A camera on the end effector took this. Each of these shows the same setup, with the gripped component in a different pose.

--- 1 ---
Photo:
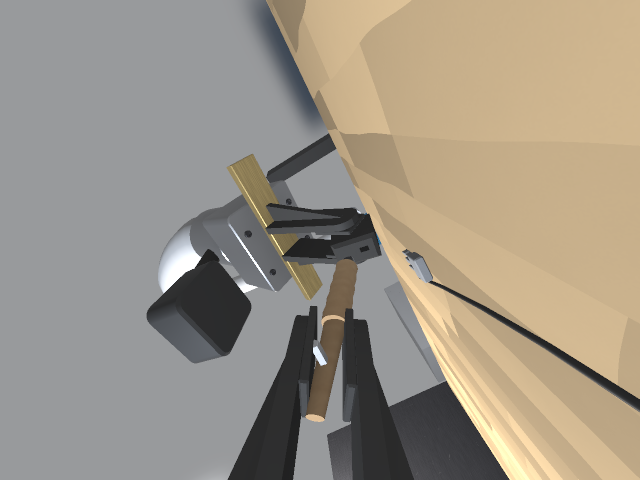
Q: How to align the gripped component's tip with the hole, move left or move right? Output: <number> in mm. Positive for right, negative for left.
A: 7.8
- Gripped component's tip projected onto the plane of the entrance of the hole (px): (348, 250)

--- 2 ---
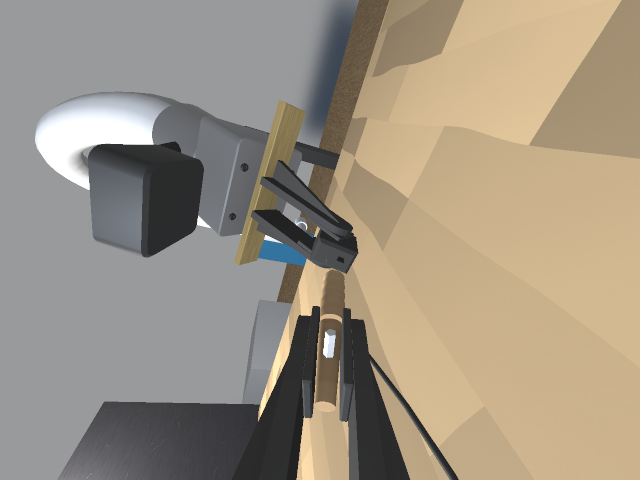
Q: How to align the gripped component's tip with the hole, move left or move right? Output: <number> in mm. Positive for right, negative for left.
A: 3.2
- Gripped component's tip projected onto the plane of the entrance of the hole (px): (335, 260)

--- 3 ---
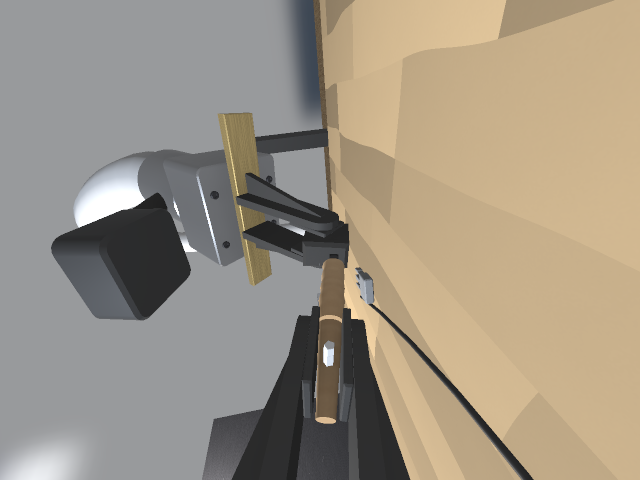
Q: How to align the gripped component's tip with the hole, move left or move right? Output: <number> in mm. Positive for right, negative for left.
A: 0.0
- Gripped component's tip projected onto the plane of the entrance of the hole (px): (334, 256)

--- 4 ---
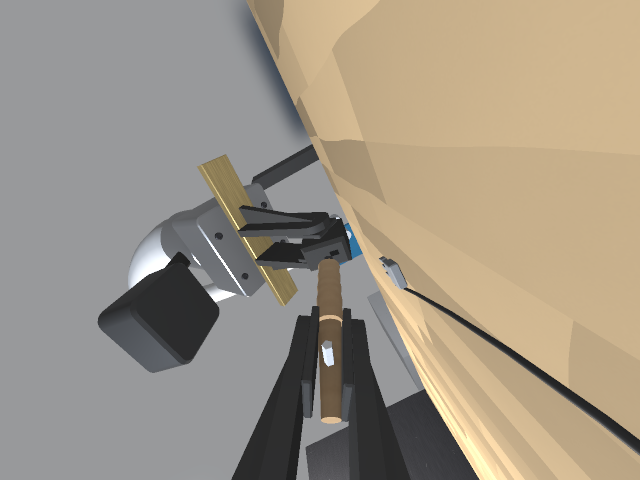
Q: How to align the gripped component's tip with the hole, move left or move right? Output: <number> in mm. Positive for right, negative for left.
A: 2.8
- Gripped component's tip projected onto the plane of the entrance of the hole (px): (328, 254)

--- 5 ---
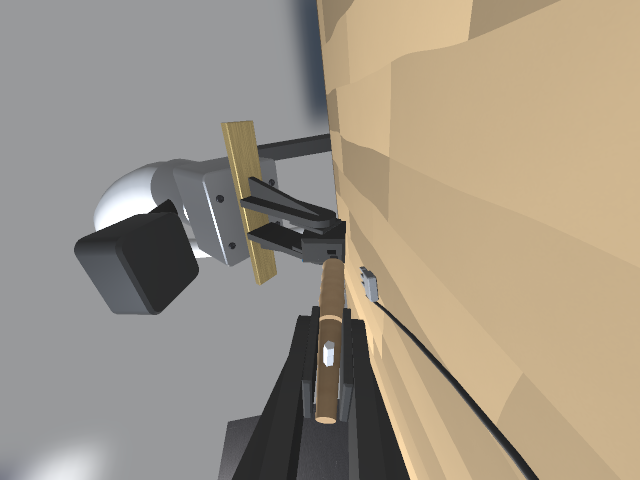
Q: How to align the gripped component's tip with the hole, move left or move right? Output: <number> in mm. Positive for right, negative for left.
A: -1.5
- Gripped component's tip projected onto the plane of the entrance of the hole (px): (334, 250)

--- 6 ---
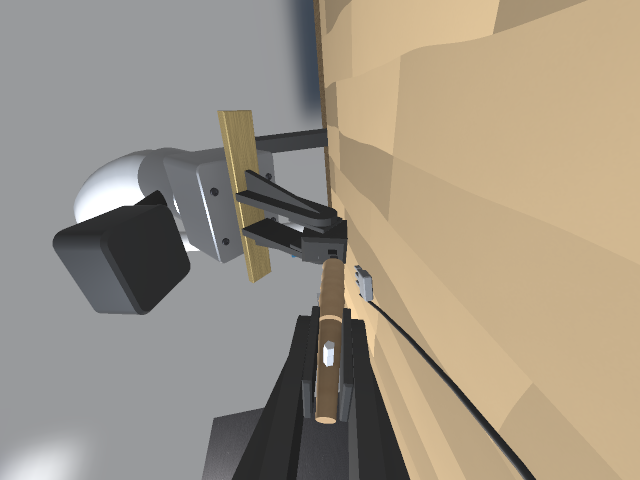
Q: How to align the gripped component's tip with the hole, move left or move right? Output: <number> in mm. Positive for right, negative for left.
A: -0.8
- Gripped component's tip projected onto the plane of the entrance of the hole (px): (334, 254)

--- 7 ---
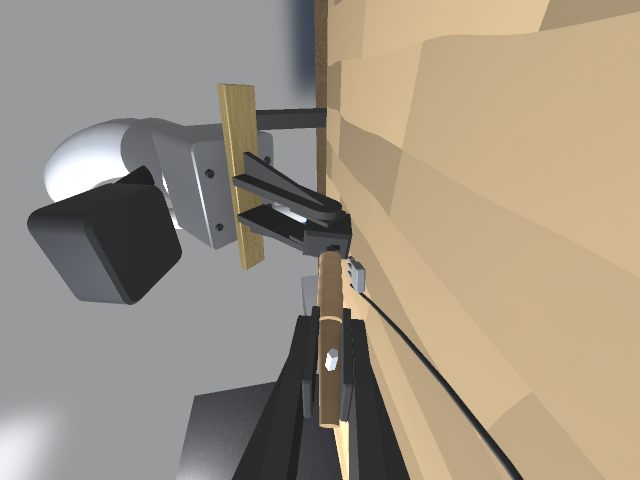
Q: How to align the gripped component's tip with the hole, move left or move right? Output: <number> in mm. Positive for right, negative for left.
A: 2.4
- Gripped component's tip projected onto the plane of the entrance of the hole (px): (330, 246)

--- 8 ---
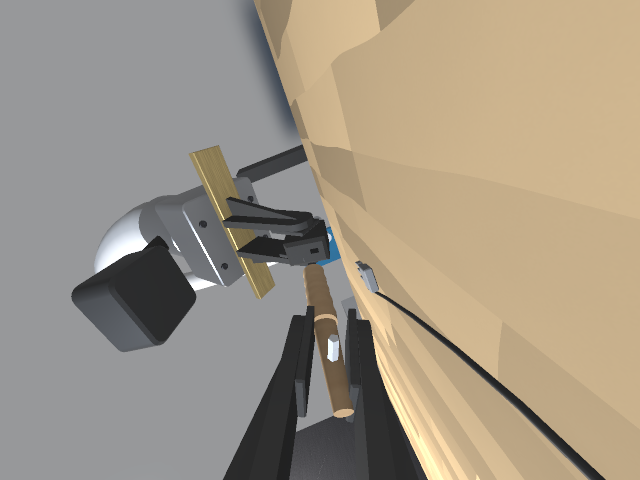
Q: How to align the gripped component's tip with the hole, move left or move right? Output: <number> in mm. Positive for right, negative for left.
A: 1.1
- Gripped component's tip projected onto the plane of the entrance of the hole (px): (312, 252)
